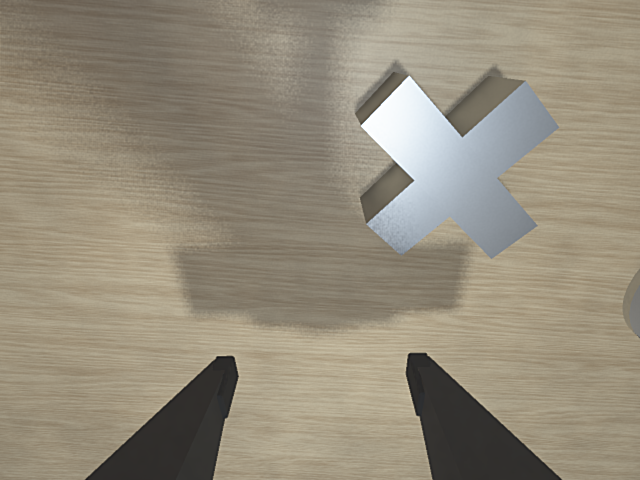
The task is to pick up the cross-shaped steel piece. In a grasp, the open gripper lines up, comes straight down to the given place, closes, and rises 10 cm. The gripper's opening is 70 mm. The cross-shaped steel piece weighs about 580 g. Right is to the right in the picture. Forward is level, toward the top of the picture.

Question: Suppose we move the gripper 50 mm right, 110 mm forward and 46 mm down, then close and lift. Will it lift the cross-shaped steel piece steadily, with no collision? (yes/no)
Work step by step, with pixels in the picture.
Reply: Open fingertips: [362, 64] and [552, 57]
Their height above the table: 4 mm
Way in: clear.
The fingers overlap it by 25 mm from their tips.
They only catch its edge, so the first finger pushes it aside.
Answer: no

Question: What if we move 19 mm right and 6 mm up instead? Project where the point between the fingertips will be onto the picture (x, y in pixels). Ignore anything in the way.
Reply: [368, 377]

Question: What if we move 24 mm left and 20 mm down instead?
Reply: [269, 329]
